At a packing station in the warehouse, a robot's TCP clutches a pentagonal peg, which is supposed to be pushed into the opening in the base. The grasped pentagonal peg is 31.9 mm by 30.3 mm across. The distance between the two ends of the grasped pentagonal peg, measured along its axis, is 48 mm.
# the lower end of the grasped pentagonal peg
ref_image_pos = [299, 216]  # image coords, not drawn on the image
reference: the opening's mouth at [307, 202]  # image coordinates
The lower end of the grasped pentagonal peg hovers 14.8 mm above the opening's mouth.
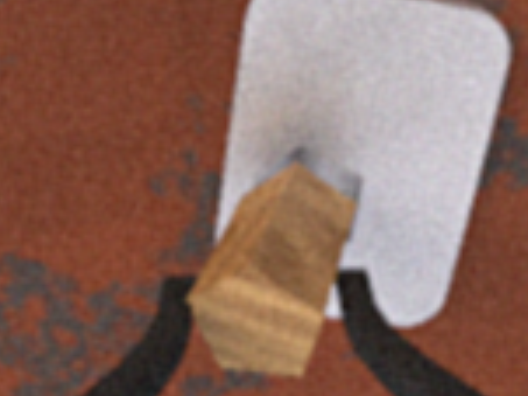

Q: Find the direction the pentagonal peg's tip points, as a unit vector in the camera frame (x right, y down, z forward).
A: [0.16, -0.51, 0.84]

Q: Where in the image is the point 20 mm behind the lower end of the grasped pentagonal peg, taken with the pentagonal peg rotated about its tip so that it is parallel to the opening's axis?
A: [298, 252]

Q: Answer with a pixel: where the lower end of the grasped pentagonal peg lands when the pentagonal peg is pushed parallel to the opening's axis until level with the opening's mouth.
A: [300, 193]

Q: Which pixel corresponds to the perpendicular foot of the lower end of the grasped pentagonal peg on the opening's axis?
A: [307, 226]

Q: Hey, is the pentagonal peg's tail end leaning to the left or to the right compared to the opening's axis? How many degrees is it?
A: 11 degrees left

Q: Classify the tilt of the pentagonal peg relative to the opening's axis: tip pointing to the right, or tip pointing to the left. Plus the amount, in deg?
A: 11 degrees right

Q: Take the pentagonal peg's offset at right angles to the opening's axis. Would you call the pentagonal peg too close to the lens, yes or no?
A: Yes

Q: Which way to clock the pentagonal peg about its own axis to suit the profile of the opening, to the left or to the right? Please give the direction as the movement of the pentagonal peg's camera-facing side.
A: Left
